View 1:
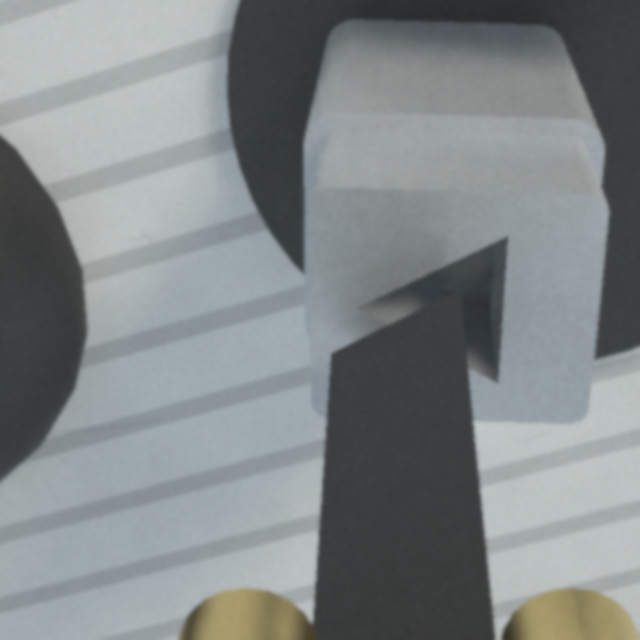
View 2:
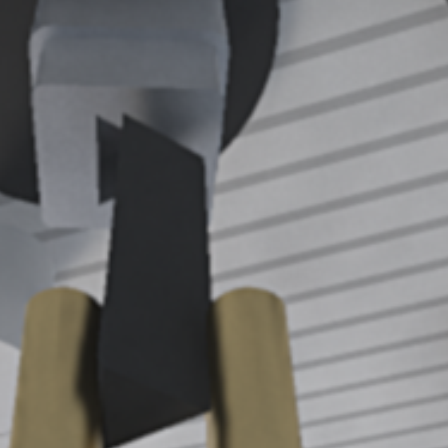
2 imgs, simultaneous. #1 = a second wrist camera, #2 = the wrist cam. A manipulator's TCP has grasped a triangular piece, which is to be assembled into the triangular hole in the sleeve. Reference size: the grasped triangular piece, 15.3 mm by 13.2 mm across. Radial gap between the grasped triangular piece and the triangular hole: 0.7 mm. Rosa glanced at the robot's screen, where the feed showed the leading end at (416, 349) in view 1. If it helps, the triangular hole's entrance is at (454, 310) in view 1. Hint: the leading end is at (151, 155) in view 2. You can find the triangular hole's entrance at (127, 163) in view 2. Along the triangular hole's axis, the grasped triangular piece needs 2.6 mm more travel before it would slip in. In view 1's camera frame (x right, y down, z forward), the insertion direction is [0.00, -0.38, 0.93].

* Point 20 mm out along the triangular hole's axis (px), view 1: (461, 421)
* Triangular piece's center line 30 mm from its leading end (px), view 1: (424, 566)
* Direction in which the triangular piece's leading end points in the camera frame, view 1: [-0.02, -0.45, 0.89]
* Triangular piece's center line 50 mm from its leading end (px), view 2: (142, 354)
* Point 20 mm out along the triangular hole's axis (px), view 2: (124, 235)
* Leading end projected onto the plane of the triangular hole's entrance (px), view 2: (151, 146)
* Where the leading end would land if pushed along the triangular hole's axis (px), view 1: (416, 336)

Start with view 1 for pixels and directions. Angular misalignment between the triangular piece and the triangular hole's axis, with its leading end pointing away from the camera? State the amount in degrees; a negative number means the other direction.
-4

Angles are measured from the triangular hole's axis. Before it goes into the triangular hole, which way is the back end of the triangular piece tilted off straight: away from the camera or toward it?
The back end is tilted 4° away from the camera.

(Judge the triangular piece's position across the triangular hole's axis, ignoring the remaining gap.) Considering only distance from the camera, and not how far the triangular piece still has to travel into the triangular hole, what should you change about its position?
Move it closer to the camera

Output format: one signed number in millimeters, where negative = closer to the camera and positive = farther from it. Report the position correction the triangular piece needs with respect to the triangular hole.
-3

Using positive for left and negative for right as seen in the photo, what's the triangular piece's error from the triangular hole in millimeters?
+4 mm

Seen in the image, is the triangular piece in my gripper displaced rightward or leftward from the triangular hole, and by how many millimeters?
Leftward, 4 mm

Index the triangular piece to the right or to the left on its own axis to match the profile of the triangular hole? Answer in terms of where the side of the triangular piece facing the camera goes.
Right

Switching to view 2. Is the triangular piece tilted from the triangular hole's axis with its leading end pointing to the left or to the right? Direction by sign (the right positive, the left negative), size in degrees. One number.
1

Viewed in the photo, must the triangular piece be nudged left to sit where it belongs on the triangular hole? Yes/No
Yes
